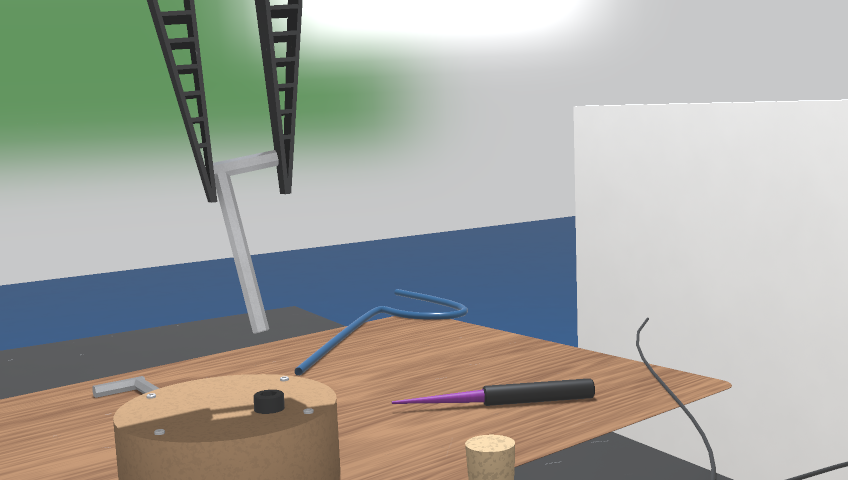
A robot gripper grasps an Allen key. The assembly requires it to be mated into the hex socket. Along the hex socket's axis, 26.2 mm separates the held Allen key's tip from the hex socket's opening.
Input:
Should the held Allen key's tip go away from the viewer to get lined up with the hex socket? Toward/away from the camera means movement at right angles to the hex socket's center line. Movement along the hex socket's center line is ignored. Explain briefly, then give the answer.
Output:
Leading end at (261, 331), hex socket at (268, 393)
Gap along the axis ≈ 26.2 mm
Pushed straight in, it lands at (264, 384)
Its miss has a component of 9.1 px away from the viewer
Scale that way ≈ 0.59 px/mm
Offset = 9.1 / 0.59 = 15.4 mm
=> no
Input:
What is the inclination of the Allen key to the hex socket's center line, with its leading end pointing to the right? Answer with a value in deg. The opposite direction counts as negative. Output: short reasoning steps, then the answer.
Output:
Leading end at (261, 331)
50 mm back along its center line: (235, 231)
If it were straight, that would be at (254, 228)
The difference has a component of 19.5 px to the left
At about 2.13 px/mm, that's 19.5 / 2.13 = 9.2 mm
Its rear end leans asin(9.2 / 50) = 11° that way, so its leading end points to the right
=> 11
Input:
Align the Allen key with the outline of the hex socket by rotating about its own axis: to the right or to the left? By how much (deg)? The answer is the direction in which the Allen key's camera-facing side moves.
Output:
Hard to tell from this view: probably between 12° left and 16° right. I'd look again from closer, or from another side.
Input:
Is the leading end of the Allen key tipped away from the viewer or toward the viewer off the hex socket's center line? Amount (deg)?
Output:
13° toward
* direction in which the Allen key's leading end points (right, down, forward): [0.26, 0.96, -0.05]
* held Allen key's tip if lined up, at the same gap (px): (264, 339)
